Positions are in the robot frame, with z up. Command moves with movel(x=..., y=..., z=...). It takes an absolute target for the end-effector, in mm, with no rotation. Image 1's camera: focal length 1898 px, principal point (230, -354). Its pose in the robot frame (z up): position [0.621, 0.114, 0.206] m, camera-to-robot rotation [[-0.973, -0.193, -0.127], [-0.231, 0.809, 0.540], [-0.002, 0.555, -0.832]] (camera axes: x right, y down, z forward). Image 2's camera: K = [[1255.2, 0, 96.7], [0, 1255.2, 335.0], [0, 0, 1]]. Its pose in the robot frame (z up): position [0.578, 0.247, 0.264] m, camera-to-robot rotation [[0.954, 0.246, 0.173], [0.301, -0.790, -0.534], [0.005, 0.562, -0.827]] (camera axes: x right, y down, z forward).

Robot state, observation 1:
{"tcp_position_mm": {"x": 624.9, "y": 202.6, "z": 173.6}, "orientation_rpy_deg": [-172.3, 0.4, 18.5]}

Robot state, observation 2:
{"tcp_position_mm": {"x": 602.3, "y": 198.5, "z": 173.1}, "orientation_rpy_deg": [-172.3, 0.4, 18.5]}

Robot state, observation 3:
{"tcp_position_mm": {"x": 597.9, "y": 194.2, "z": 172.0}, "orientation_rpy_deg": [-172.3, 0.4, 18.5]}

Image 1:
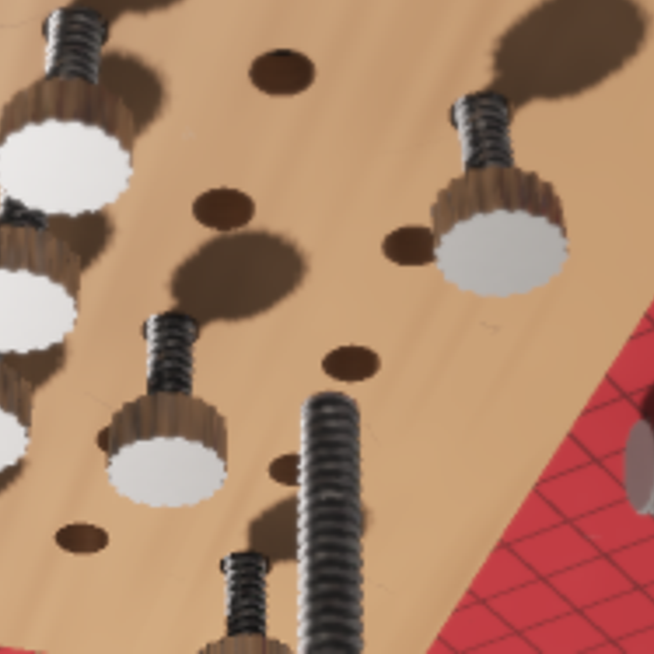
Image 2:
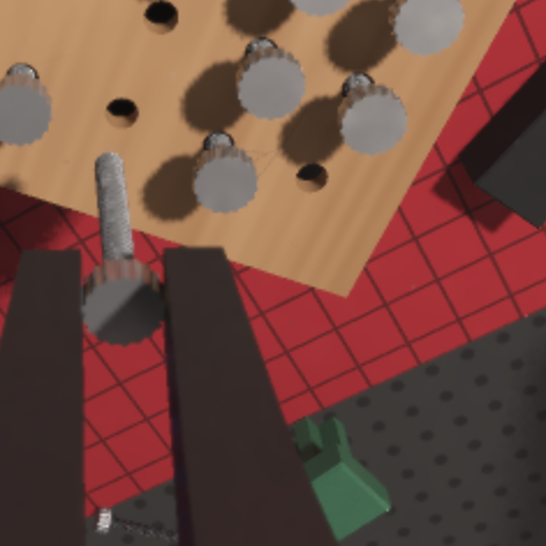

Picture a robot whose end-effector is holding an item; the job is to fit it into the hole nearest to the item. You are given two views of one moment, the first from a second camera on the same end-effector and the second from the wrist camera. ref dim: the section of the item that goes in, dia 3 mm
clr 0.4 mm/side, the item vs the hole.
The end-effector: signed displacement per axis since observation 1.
{"x": -27.0, "y": -8.4, "z": -1.6}
